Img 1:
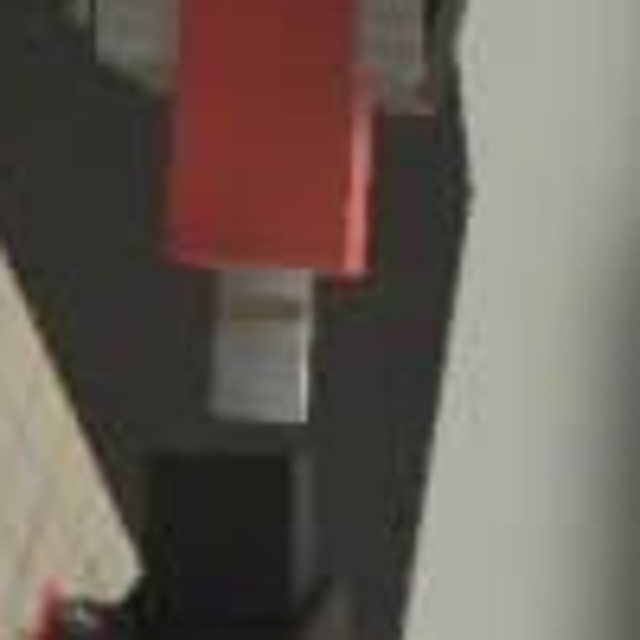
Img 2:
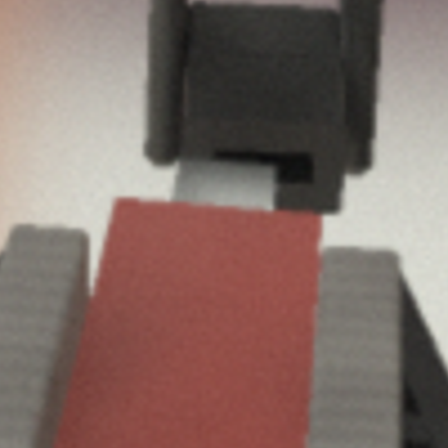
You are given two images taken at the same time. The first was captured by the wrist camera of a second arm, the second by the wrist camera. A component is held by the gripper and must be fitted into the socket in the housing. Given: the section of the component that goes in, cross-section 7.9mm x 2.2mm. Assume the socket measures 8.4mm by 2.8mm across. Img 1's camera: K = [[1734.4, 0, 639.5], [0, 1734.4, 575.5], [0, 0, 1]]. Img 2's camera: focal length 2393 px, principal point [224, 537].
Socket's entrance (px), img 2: [262, 167]
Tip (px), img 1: [258, 419]
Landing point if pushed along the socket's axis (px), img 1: [258, 452]
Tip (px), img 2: [227, 173]
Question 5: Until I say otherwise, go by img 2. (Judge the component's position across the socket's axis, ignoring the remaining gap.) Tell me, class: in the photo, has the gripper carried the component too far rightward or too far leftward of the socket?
It has carried it too far leftward.
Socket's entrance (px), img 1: [227, 451]
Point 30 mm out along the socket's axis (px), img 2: [264, 334]
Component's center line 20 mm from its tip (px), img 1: [270, 195]
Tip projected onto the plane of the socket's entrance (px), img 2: [227, 159]
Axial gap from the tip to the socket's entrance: 2.9 mm
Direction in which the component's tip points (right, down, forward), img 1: [-0.08, 0.99, 0.11]
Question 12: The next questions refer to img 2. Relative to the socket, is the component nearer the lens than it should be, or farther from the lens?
Nearer
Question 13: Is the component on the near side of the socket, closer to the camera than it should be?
Yes
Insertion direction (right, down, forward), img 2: [0.01, -0.53, 0.85]
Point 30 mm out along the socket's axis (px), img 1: [224, 113]
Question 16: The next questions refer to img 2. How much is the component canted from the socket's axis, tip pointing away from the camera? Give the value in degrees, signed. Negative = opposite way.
-0.9
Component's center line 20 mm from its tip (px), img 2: [210, 286]
